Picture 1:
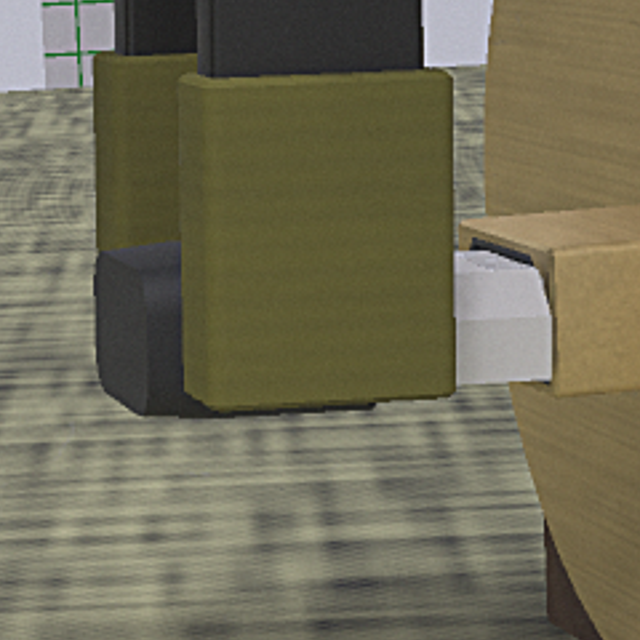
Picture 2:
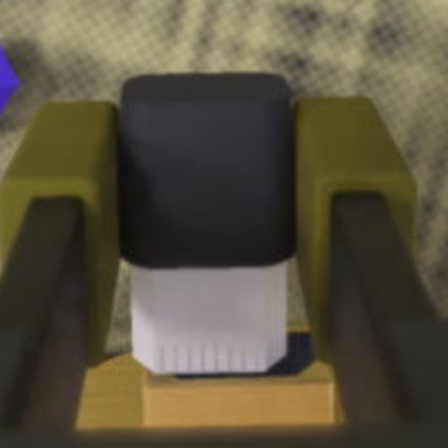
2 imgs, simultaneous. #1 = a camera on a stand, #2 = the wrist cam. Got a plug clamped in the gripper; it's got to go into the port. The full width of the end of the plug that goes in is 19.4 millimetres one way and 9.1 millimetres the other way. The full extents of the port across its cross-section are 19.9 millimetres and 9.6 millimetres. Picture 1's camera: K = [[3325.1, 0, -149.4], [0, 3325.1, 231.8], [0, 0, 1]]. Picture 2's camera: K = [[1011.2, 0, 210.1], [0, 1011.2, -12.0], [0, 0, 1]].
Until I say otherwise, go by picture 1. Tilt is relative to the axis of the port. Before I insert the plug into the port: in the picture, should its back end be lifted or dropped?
Dropped

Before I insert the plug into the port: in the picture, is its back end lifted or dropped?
Lifted

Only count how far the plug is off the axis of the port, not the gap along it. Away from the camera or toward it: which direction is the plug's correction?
Away from the camera.

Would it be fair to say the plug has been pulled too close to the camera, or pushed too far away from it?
pulled
